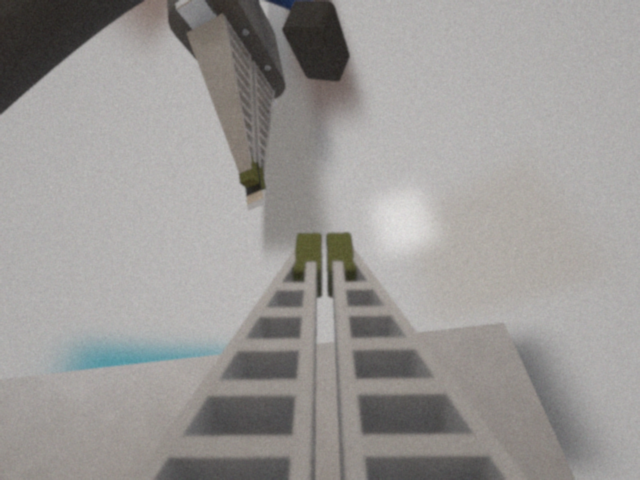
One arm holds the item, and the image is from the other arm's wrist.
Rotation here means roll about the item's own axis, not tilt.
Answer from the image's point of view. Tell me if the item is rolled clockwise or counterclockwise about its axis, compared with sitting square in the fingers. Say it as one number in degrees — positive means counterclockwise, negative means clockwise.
5.5

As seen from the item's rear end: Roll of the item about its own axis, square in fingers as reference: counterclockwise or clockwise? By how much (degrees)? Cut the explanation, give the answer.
5.5 degrees clockwise
